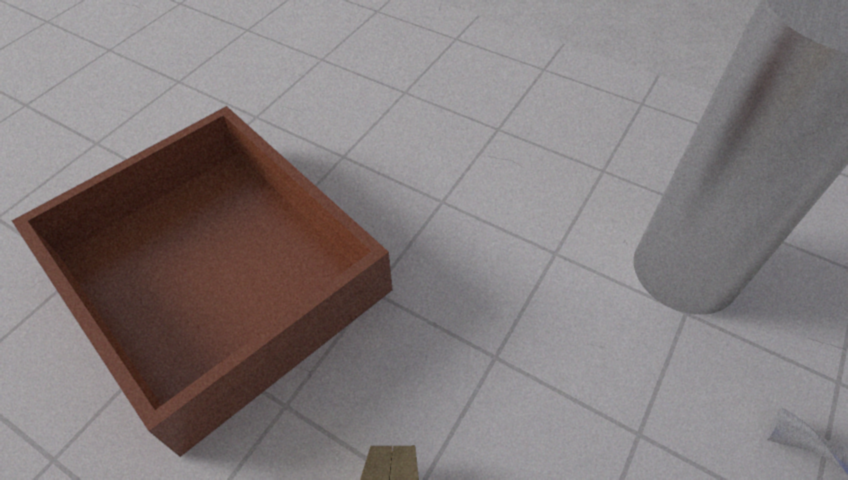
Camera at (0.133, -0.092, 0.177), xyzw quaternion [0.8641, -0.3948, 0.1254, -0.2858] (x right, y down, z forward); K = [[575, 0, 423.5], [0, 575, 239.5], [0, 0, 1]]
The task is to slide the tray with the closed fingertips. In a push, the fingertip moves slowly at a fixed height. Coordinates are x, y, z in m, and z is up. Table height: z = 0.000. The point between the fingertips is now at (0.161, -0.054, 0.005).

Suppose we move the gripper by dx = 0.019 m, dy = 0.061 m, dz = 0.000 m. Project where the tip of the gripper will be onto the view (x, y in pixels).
(300, 302)

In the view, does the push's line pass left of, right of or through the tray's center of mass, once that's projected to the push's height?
Right of it

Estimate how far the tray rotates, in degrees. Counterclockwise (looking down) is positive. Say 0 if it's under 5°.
8

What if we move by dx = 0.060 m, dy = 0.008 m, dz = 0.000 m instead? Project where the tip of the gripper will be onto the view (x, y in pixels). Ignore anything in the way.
(496, 311)

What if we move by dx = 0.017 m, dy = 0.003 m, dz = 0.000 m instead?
(422, 414)
